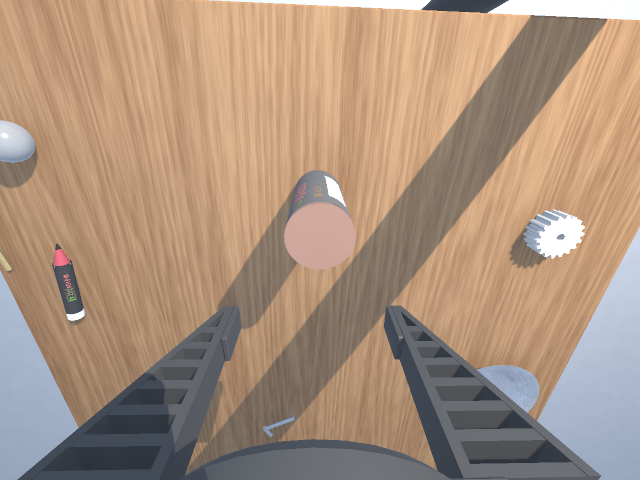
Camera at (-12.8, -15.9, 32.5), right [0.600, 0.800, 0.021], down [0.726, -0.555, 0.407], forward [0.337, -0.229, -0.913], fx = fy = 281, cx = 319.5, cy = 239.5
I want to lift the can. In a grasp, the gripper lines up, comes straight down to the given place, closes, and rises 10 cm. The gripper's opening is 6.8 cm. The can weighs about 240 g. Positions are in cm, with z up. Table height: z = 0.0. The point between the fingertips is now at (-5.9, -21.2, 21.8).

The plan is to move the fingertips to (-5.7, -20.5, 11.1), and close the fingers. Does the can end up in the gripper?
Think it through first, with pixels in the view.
Open fingertips: (279, 228) and (362, 228)
Their height above the table: 11.1 cm
Way in: clear.
The fingers overlap it by 2.3 cm from their tips.
Width at the pads: 5.2 cm
Once gripped, the pads press on it head-on.
Weight: about 240 g
Center of mass: (318, 210), 0.2 cm horizontally from the middle of where it's gripped
The pads can hold that.
Answer: Yes
